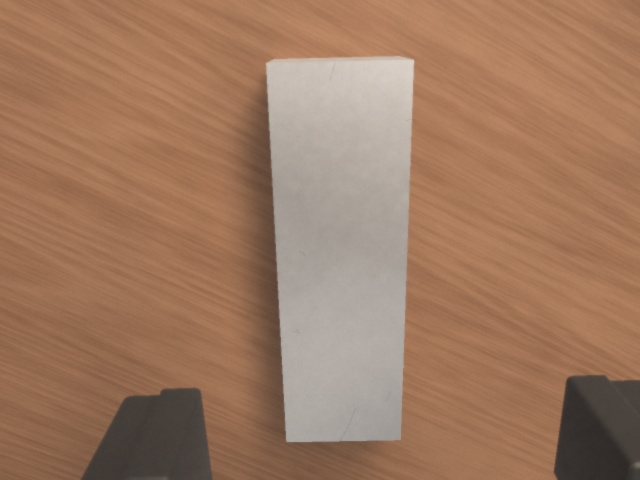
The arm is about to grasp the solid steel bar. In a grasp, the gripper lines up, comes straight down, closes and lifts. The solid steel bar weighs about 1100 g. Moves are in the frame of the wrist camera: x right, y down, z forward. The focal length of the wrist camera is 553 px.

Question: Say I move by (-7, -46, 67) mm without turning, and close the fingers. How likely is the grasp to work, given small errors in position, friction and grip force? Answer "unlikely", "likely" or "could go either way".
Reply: likely

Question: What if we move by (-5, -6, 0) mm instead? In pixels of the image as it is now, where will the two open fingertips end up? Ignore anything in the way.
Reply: (184, 407) and (535, 396)

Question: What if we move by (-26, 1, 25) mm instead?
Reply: (125, 407) and (413, 398)

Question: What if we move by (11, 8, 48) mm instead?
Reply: (277, 406) and (524, 399)

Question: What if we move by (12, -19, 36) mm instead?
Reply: (277, 318) and (545, 309)

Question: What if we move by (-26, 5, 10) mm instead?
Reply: (103, 444) and (424, 434)

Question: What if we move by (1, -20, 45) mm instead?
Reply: (242, 310) and (493, 302)

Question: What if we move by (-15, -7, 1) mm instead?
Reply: (136, 400) and (483, 389)
